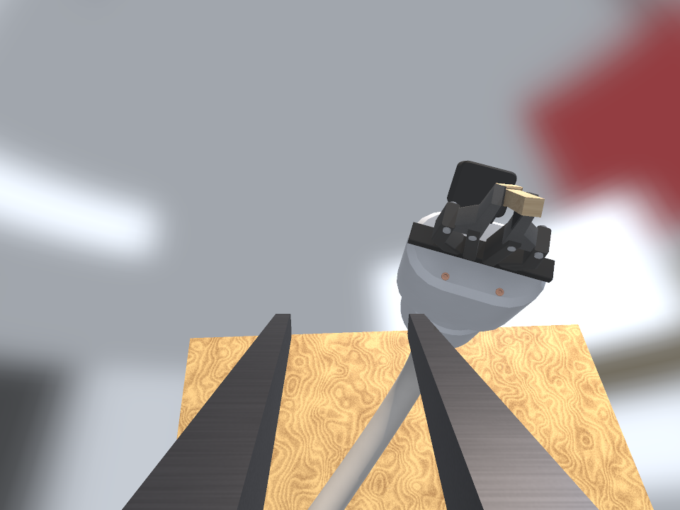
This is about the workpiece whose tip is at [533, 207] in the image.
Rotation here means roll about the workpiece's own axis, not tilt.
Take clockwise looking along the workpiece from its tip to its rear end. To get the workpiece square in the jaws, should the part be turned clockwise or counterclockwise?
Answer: Clockwise
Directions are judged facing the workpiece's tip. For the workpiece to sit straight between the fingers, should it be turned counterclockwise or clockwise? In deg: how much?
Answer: 9 degrees clockwise
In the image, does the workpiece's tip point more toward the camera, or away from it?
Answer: Toward
